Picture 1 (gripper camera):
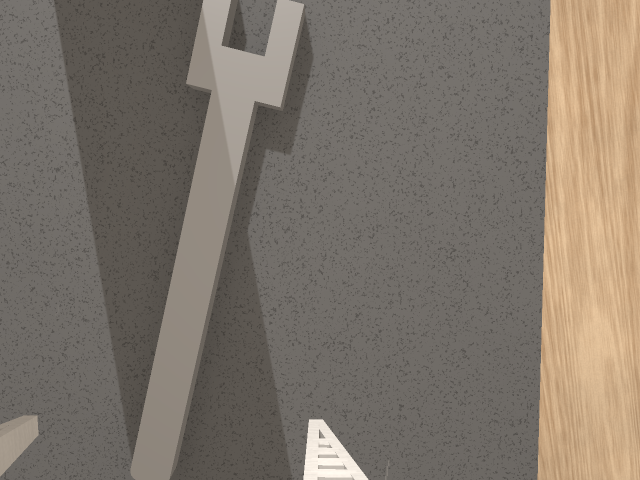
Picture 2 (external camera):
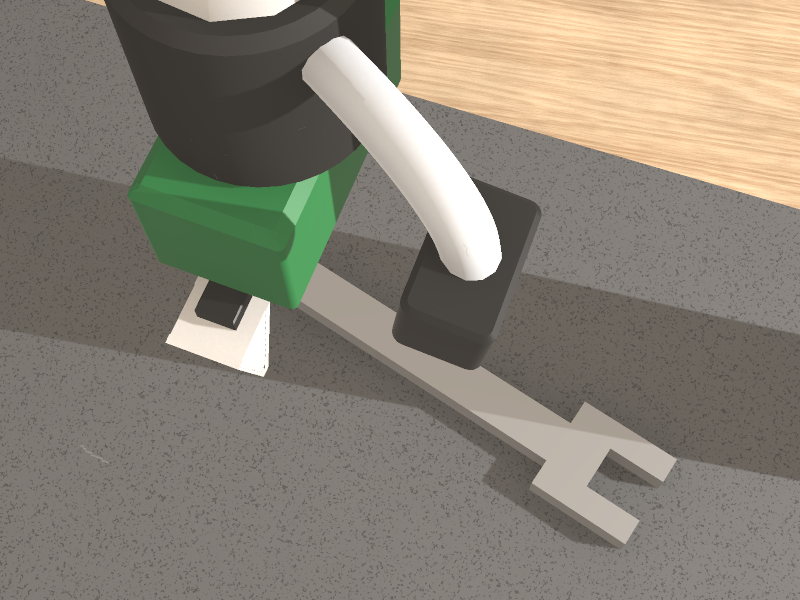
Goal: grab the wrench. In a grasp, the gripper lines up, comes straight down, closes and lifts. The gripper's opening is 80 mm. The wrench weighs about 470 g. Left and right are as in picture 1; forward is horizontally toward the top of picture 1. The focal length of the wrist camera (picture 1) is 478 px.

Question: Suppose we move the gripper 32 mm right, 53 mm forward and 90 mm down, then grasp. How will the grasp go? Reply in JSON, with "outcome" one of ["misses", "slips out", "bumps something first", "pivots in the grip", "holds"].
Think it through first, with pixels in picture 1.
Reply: Open fingertips: (212, 221) and (383, 223)
Their height above the table: 6 mm
Way in: a finger hits the wrench at (209, 229).
Answer: {"outcome": "bumps something first"}

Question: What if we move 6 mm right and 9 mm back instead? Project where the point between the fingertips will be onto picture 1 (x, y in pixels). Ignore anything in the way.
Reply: (195, 455)

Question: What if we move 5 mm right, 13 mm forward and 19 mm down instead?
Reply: (204, 360)

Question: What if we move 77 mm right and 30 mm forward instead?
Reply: (436, 328)

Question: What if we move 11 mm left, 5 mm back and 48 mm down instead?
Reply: (183, 377)

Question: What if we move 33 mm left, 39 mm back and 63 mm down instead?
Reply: (145, 439)

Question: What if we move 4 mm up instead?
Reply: (169, 435)
